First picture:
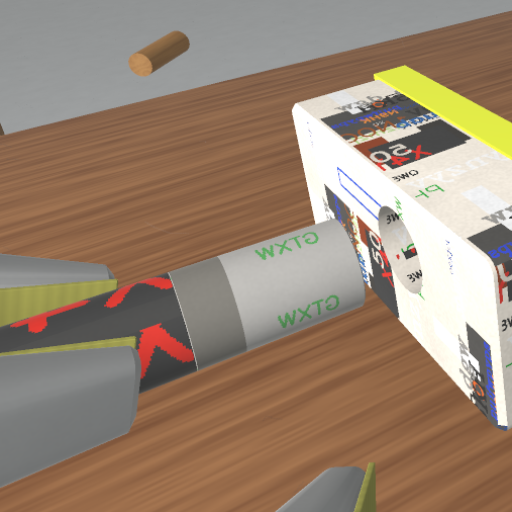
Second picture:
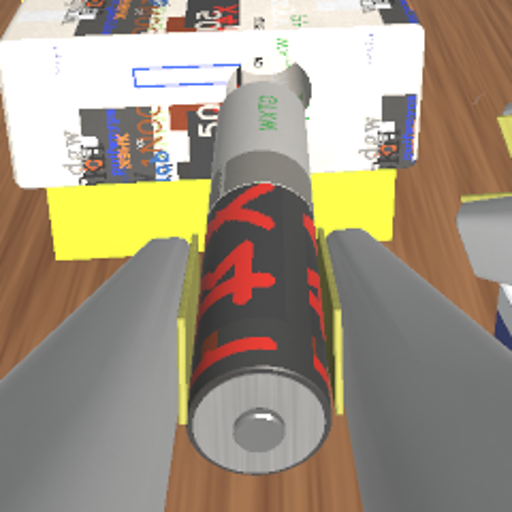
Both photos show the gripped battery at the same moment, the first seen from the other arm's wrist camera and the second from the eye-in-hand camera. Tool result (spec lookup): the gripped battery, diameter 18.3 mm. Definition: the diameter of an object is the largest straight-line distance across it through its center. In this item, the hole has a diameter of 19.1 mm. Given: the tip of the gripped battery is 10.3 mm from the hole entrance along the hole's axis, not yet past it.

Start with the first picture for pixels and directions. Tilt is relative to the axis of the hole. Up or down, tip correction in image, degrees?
Up 3°
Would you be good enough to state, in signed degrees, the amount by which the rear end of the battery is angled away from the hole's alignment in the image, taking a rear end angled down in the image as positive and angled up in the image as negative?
-3°
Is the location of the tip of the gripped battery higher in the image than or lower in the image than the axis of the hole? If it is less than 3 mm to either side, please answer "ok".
ok
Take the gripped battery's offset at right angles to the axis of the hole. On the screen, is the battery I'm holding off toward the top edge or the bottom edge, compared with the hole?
top
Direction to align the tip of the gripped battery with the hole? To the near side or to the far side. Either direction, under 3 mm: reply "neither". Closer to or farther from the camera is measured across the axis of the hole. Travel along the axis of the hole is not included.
neither
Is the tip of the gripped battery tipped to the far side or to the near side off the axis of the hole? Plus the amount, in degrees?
1 degree to the near side
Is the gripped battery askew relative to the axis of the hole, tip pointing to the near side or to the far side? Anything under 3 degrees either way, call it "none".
none
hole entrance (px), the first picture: [399, 249]
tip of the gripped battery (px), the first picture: [348, 261]
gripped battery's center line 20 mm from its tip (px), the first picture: [246, 298]
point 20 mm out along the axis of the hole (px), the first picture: [305, 289]
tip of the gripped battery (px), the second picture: [261, 118]
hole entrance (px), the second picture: [268, 92]
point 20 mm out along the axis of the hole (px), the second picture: [273, 152]
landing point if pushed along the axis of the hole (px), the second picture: [260, 90]
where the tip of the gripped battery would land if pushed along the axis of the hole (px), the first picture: [394, 242]
